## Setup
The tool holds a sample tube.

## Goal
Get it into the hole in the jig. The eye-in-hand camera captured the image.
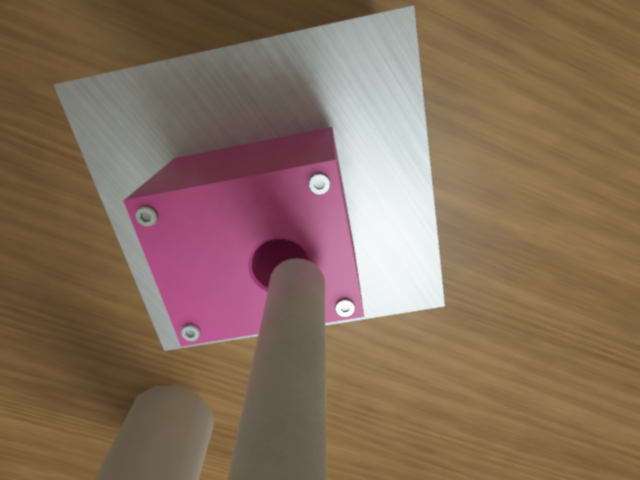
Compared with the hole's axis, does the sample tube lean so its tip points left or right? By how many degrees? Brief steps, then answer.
Tip at (297, 281)
50 mm back along its center line: (284, 412)
If it were straight, that would be at (283, 412)
The difference has a component of 0.9 px right
At about 5.28 px/mm, that's 0.9 / 5.28 = 0.2 mm
Its tail end leans asin(0.2 / 50) = 0° that way
So: 0 degrees
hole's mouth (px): (280, 266)
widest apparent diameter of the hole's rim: 59 px
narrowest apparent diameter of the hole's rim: 52 px
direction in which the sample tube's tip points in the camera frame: [0.01, -0.41, 0.91]
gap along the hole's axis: 7.2 mm
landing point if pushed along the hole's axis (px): (299, 269)
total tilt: 0 degrees
